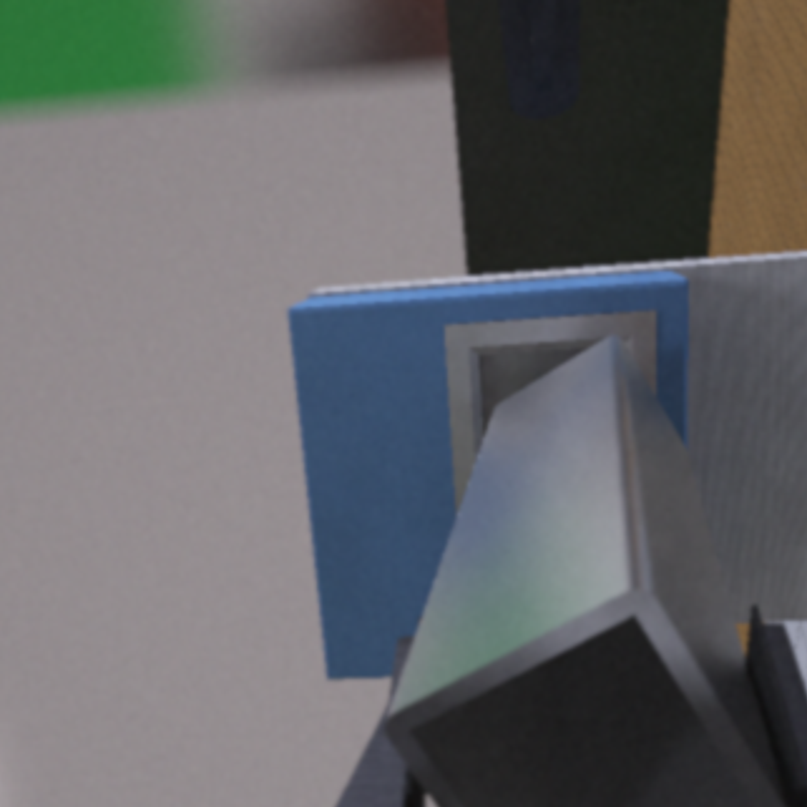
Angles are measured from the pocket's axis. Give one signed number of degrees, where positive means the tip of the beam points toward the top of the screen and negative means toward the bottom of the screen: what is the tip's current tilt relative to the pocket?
4

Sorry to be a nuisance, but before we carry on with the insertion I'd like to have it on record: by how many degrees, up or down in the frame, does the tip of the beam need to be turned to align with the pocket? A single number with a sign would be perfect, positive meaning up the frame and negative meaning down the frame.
-4°

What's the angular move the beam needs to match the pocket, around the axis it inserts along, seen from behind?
29 degrees clockwise

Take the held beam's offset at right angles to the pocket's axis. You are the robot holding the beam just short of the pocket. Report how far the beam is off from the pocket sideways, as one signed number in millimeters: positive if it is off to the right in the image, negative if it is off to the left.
+7 mm

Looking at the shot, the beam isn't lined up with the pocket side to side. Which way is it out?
Right

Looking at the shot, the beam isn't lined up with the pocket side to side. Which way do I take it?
Left

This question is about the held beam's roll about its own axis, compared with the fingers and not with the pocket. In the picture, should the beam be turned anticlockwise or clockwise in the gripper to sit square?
clockwise

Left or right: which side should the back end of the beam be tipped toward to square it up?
Right

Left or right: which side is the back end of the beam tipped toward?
Left

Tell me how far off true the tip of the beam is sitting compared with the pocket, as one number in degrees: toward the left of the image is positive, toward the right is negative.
-3°
